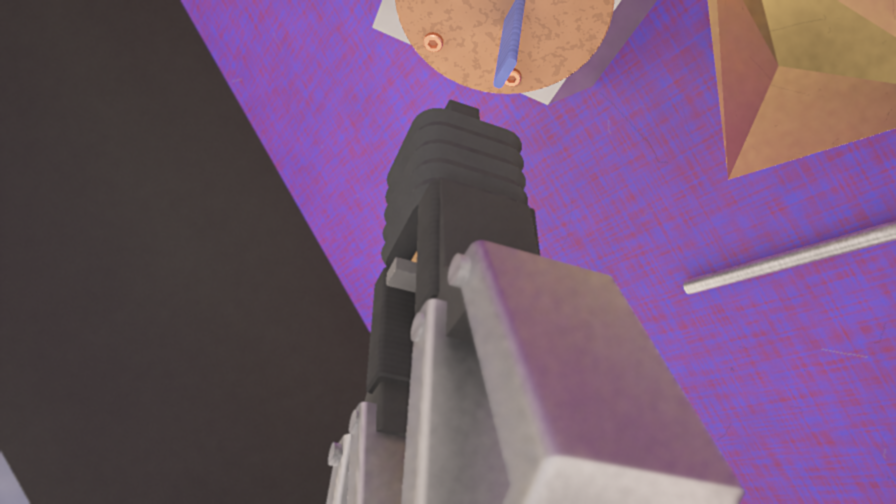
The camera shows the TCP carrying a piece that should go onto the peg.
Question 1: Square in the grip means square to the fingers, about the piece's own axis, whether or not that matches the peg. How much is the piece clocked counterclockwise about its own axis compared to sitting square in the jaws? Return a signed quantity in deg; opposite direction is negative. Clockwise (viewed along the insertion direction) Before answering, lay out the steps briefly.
Across its leading end, its midline runs from [437, 122] to [466, 132]
Square in the fingers, that would run from [437, 122] to [466, 132]
So it's rolled about 0°
So: 0
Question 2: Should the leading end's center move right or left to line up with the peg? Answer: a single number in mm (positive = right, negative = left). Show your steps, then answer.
Leading end at [452, 127], peg at [504, 73]
Gap along the axis ≈ 25.8 mm
Pushed straight on, it lands at [465, 64]
Its miss has a component of 40.1 px left
Scale that way ≈ 3.7 px/mm
Offset = 40.1 / 3.7 = 10.8 mm
So: 10.8
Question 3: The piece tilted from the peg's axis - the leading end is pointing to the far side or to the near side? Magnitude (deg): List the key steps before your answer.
Leading end at [452, 127]
10 mm back along its center line: [452, 154]
If it were straight, that would be at [446, 155]
The difference has a component of 1.7 px to the near side
At about 3.06 px/mm, that's 1.7 / 3.06 = 0.6 mm
Its back end leans asin(0.6 / 10) = 3° that way, so its leading end points to the far side
So: 3° to the far side
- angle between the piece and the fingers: 0°
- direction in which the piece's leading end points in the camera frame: [0.00, -0.76, 0.65]
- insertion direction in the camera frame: [0.15, -0.77, 0.62]
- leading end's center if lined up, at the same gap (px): [494, 137]
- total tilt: 9°
